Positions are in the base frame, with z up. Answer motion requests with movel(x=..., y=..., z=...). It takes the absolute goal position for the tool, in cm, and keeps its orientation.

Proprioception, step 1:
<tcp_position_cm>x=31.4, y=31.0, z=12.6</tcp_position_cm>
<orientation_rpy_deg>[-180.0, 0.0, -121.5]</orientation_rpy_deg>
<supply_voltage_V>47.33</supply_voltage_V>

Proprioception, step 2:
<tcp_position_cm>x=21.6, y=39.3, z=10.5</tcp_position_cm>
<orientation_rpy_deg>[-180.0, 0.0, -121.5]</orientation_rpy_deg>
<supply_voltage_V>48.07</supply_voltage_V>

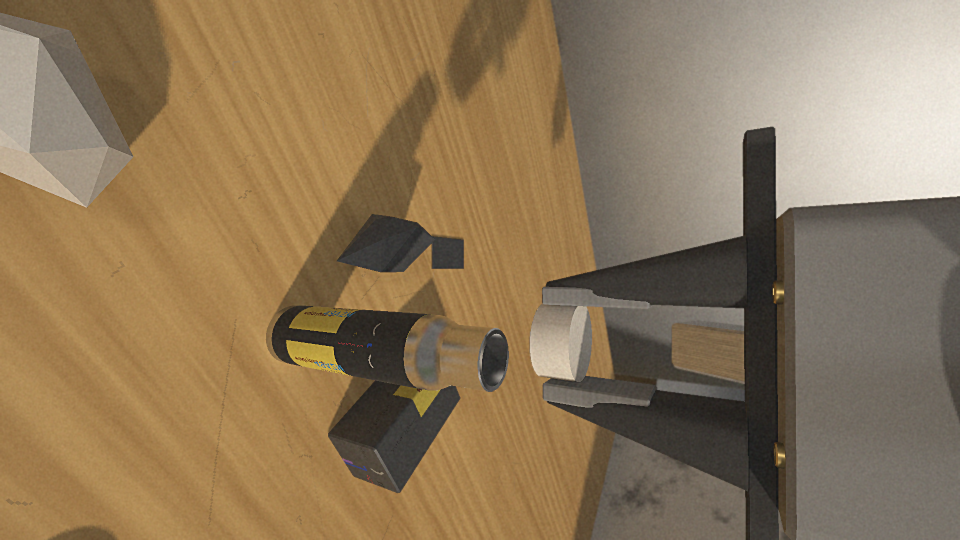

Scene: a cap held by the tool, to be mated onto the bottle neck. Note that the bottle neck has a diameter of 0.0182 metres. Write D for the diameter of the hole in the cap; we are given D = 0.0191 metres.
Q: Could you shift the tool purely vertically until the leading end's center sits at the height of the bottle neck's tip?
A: movel(x=21.6, y=39.3, z=9.7)
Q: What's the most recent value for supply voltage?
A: 48.07 V
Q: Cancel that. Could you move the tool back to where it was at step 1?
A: movel(x=31.4, y=31.0, z=12.6)
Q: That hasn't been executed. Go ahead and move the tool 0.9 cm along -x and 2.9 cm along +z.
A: movel(x=20.7, y=39.3, z=13.4)
